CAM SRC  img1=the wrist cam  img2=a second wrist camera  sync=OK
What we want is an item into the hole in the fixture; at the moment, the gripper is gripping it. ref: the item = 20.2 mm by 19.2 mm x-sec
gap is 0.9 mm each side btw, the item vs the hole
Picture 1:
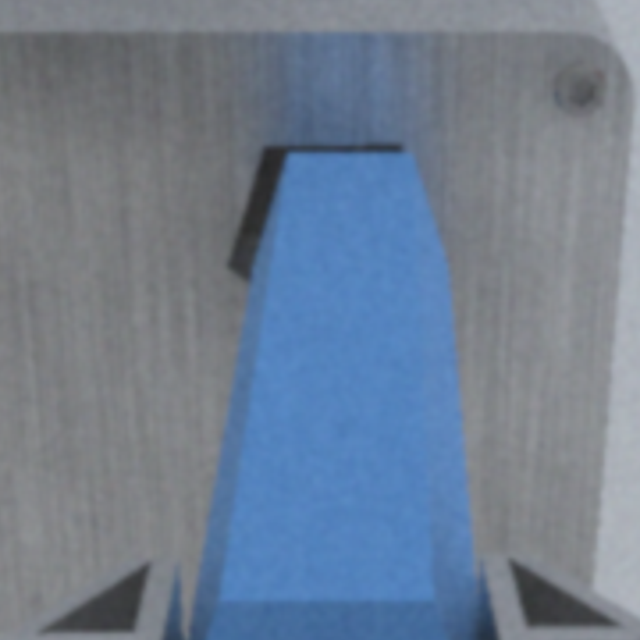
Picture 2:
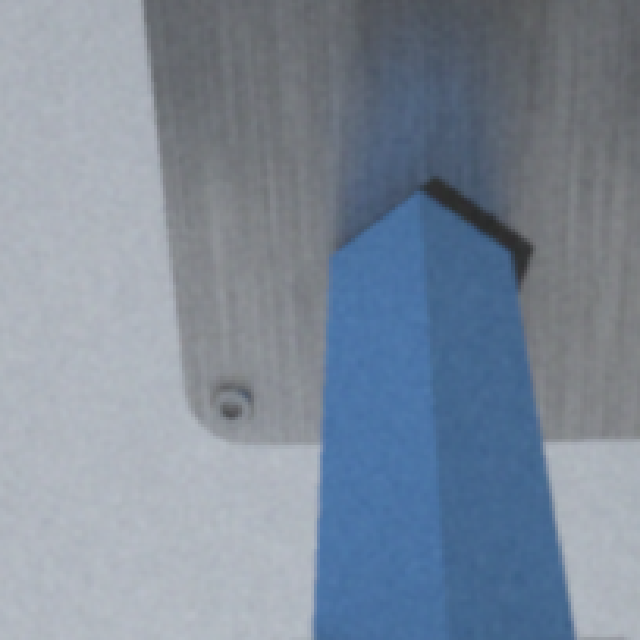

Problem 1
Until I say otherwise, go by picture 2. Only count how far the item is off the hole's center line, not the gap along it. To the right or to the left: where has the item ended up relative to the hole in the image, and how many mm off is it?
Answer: To the left, 2 mm
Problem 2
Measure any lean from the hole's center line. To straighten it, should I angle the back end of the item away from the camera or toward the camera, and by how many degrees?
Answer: Toward the camera, 2.3 degrees
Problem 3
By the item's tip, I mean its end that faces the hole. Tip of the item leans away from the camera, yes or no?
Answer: No
